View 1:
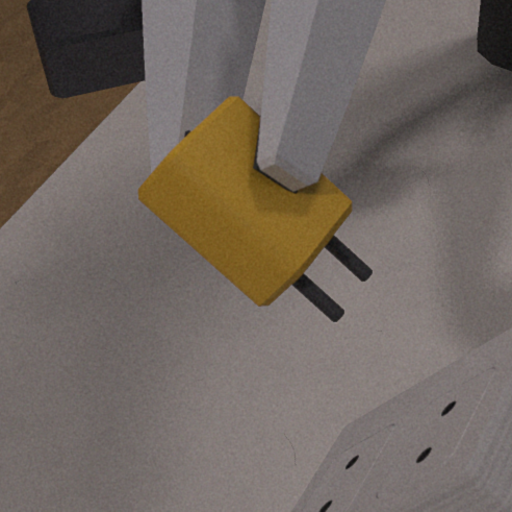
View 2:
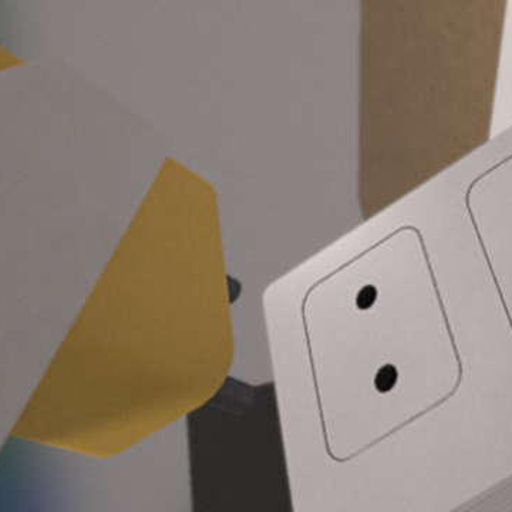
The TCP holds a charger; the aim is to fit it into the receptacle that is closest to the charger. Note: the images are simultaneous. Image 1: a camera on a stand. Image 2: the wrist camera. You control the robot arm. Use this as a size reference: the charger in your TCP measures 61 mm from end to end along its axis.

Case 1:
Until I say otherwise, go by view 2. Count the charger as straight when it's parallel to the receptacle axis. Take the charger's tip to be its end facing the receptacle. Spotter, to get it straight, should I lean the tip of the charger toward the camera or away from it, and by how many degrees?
Toward the camera, 3°
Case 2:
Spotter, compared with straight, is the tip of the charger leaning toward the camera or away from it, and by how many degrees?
Away from the camera, 3°
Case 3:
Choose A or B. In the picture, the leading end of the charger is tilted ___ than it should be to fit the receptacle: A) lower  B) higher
A
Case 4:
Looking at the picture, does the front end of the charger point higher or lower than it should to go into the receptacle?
lower
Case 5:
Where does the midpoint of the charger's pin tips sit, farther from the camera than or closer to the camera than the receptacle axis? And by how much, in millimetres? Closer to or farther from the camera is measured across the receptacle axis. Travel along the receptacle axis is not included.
closer, 9.6 mm
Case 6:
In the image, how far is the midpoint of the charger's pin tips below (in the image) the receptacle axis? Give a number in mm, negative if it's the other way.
9.7
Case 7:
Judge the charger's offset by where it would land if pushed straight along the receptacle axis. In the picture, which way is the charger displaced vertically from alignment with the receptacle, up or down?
Down
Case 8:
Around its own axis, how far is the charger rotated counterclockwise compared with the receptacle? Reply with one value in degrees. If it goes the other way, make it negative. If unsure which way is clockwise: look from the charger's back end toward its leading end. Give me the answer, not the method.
0
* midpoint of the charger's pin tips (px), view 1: [354, 296]
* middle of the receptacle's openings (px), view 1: [436, 431]
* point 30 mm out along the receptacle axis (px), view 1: [360, 354]
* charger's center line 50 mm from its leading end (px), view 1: [216, 171]
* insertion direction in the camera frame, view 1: [0.67, 0.71, 0.21]
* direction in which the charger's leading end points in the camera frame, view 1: [0.72, 0.68, 0.16]
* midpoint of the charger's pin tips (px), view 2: [238, 344]
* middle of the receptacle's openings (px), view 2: [375, 336]
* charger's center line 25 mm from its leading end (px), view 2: [115, 288]
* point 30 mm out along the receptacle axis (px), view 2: [274, 290]
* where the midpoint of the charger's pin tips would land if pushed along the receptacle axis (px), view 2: [389, 398]
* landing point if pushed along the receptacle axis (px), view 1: [454, 398]
